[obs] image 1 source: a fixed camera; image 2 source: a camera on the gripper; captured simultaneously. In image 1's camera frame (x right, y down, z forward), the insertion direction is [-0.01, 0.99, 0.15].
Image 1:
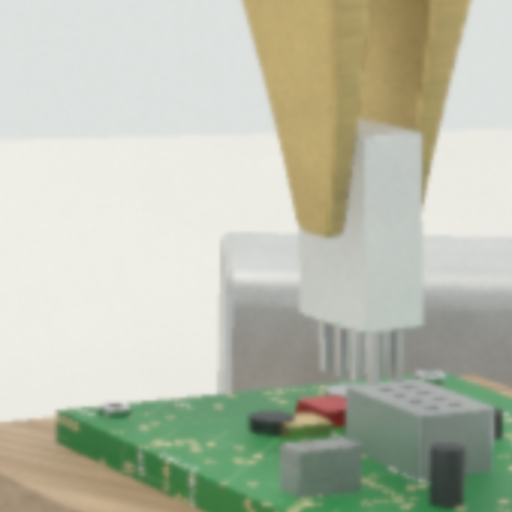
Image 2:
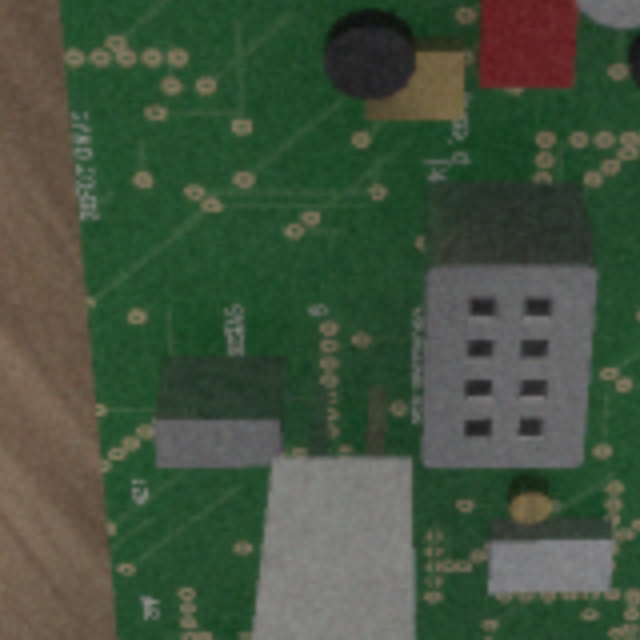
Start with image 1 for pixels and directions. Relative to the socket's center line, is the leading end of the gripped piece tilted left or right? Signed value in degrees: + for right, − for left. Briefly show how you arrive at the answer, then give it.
Leading end at x=362, y=376
30 mm back along its center line: x=358, y=129
If it were straight, that would be at x=368, y=130
The difference has a component of 9.7 px left
At about 8.44 px/mm, that's 9.7 / 8.44 = 1.1 mm
Its back end leans asin(1.1 / 30) = 2° that way, so its leading end points right
=> 2
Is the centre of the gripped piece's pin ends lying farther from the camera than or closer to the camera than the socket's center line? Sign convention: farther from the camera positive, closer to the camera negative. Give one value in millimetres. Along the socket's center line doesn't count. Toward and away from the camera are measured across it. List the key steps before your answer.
Image 1: leading end at x=362, y=376, socket at x=419, y=397
Image 2: leading end at x=351, y=456, socket at x=507, y=371
Let g be the gap along the axis, d the offset away from image 1's camera, and s the offset to the right in image 1
s ≈ -7.0 mm
In image 1 it looks 2.3 mm out along the axis: 0.98 g + 0.22 d = 2.3
In image 2 it looks 4.3 mm out along the axis: 0.74 g - 0.54 d + 0.41 s = 4.3
Solving: g = 4.1 mm, d = -7.7 mm
=> -7.7
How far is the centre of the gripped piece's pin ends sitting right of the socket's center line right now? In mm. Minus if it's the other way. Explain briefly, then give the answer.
Leading end at x=362, y=376, socket at x=419, y=397
Gap along the axis ≈ 4.1 mm
Pushed straight in, it lands at x=361, y=409
Its miss has a component of 58.1 px left
Scale that way ≈ 8.32 px/mm
Offset = 58.1 / 8.32 = 7.0 mm
=> -7.0
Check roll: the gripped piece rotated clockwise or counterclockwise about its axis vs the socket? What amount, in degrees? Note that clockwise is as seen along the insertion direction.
counterclockwise, 1°
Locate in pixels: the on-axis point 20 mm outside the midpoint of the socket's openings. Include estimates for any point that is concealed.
x=423, y=235
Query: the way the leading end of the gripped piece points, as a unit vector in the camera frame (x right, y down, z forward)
[0.03, 0.99, 0.13]
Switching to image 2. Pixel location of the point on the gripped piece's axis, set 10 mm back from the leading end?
x=342, y=597
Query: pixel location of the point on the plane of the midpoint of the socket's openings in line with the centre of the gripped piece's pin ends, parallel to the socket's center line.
x=352, y=403
